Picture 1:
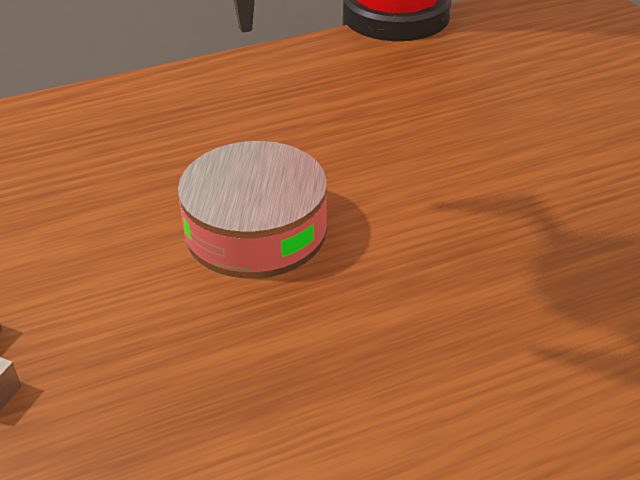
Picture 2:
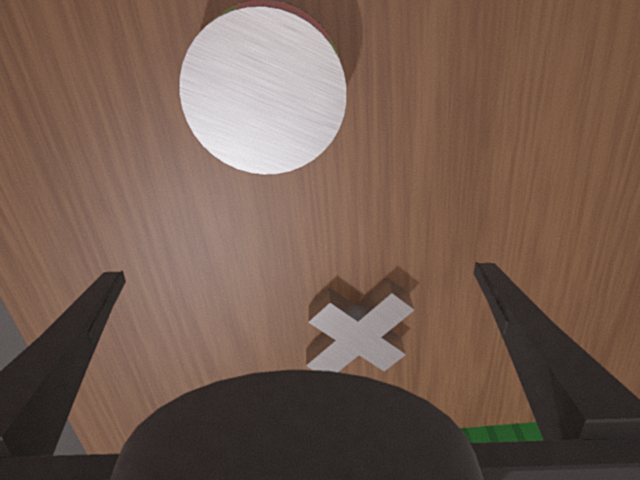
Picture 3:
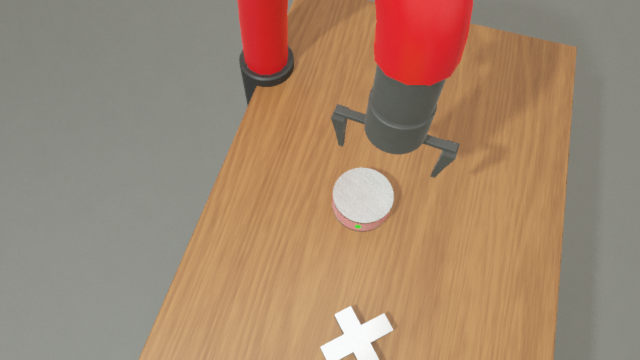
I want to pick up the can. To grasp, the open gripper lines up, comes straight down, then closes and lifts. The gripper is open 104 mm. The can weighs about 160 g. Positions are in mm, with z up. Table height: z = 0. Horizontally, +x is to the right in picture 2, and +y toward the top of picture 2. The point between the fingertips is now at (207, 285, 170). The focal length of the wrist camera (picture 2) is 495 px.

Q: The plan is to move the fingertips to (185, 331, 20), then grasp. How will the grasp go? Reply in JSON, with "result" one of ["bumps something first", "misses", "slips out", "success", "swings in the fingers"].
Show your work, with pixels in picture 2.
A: Open fingertips: (154, 28) and (361, 25)
Their height above the table: 20 mm
Way in: clear.
The fingers overlap it by 15 mm from their tips.
They meet a corner or a slope.
That's too steep for friction to hold.
Answer: {"result": "slips out"}
